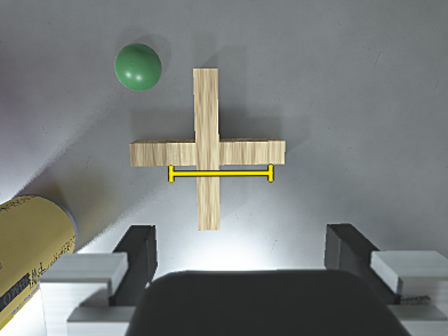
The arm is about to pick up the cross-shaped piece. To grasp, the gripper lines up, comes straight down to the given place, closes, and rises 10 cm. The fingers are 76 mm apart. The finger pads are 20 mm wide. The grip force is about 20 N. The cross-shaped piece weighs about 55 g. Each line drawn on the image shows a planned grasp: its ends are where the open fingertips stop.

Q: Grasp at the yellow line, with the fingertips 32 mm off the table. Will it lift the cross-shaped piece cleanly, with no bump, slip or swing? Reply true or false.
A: false
